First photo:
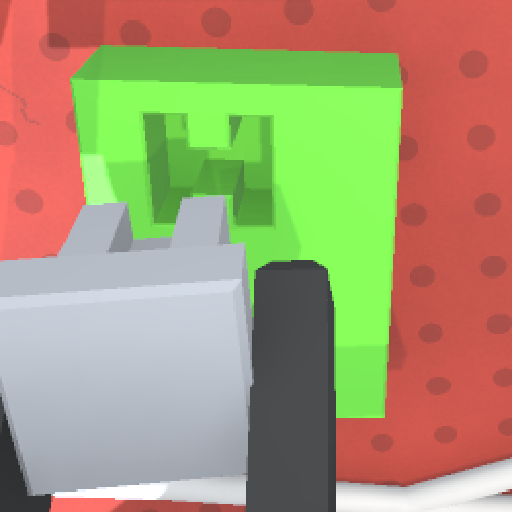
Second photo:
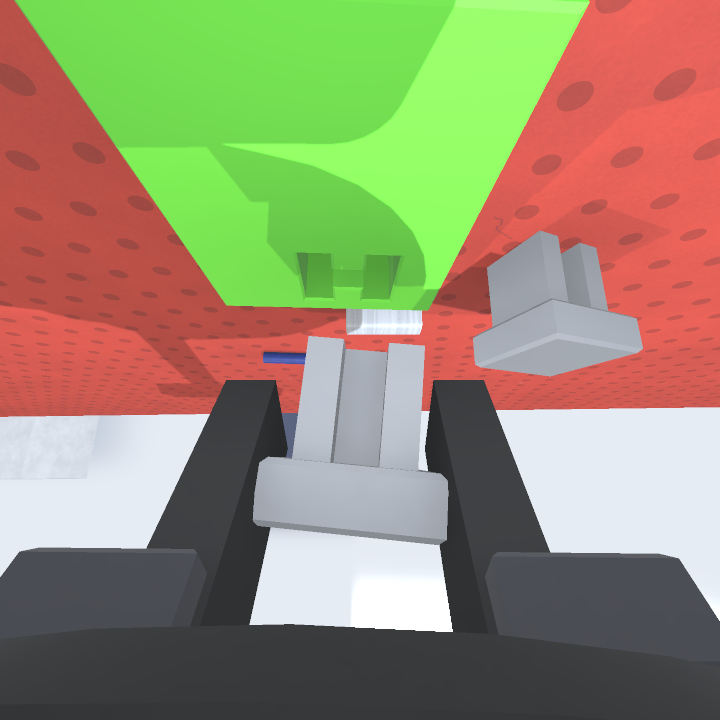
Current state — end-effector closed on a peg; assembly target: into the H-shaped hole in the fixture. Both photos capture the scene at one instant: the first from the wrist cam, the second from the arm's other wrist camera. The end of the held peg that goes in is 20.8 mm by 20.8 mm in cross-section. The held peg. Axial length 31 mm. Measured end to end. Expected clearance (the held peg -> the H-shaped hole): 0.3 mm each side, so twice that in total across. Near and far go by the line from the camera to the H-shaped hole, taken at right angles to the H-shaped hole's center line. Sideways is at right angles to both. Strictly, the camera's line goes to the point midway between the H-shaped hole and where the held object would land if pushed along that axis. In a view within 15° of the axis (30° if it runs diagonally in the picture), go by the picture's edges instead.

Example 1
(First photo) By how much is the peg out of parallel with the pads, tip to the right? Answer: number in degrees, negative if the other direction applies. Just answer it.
-5

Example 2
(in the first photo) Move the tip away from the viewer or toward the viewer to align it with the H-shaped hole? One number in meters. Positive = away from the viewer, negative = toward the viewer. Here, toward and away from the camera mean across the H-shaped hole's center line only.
-0.0062

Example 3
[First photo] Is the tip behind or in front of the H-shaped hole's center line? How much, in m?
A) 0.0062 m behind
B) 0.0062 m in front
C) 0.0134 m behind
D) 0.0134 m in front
A

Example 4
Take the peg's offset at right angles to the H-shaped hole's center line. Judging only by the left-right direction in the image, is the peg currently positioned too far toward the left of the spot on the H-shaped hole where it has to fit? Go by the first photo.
Yes

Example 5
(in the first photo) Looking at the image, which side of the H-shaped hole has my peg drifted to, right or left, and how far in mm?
Left, 1.9 mm

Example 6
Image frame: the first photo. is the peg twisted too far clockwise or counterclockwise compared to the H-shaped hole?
counterclockwise

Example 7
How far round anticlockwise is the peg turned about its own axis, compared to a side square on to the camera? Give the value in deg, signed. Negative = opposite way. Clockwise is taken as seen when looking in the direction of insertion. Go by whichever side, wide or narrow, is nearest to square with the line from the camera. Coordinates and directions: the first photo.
+20

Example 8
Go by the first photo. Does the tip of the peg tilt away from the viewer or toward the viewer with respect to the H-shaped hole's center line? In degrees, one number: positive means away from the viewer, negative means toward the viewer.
+4

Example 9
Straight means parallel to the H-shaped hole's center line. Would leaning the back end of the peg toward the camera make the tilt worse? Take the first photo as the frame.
Yes
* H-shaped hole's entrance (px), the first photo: (210, 173)
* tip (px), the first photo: (164, 259)
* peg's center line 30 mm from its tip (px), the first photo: (130, 389)
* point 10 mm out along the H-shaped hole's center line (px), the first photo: (199, 201)
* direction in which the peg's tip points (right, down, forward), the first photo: [-0.10, -0.40, 0.91]
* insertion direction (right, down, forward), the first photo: [-0.02, -0.43, 0.90]
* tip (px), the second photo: (366, 355)
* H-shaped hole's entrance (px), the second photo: (348, 280)
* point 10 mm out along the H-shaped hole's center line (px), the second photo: (347, 320)
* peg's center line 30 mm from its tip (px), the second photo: (351, 512)
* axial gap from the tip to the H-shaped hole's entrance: 0.0196 m
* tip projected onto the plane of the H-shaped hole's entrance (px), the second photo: (367, 270)
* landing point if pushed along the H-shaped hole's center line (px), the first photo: (188, 198)
